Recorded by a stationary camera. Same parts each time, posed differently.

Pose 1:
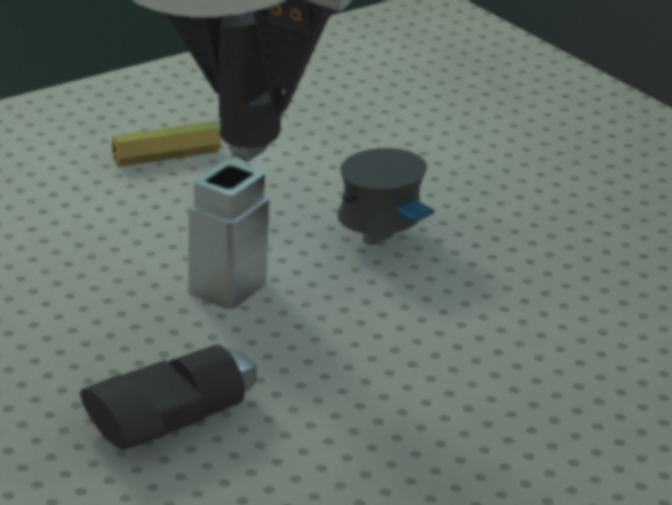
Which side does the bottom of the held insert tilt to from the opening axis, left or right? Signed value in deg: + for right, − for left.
-1.0

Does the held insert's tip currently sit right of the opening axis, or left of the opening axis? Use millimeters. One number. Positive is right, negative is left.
7.1

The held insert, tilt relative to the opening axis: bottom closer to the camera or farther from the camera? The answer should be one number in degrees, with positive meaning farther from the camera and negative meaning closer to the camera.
4.8

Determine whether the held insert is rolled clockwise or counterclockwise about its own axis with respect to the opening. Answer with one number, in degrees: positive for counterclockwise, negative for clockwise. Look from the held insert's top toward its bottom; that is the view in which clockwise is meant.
-3.7
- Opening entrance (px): (229, 177)
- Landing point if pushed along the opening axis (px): (248, 180)

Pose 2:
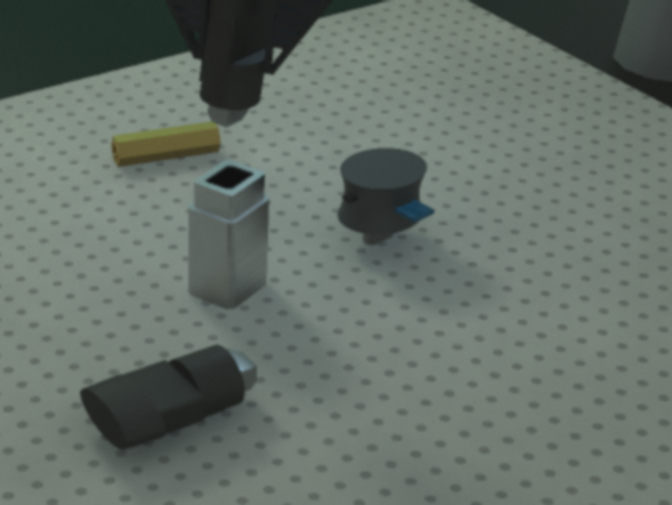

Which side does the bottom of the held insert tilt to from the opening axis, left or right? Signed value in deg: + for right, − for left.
-6.6

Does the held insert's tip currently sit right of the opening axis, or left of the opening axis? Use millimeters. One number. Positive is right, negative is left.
-1.4

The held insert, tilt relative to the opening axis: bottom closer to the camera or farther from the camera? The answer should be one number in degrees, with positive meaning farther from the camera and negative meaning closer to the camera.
-1.8

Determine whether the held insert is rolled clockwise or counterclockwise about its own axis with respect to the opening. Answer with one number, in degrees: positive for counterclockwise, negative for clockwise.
0.4
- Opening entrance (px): (229, 177)
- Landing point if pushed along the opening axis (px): (225, 179)

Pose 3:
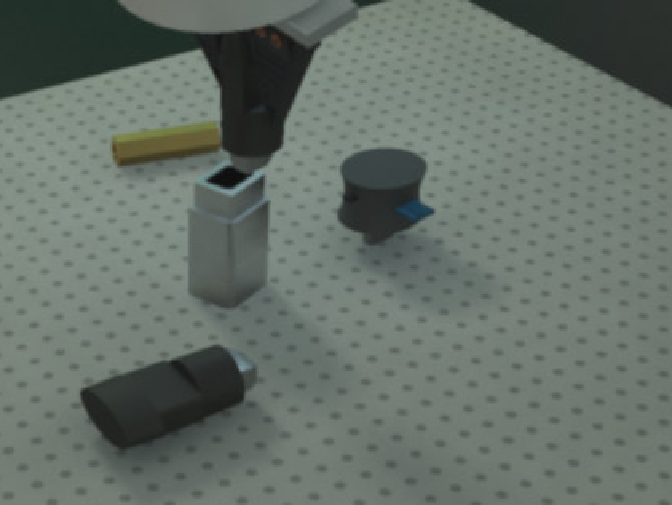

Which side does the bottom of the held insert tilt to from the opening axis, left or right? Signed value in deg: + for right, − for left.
-1.2

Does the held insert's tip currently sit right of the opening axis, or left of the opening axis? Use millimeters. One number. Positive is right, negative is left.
7.9

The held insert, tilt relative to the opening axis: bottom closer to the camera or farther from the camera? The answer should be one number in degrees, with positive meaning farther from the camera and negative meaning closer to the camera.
-1.1

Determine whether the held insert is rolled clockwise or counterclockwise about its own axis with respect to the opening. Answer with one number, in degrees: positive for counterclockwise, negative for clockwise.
-5.4
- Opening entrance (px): (229, 177)
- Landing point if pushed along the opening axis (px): (250, 192)
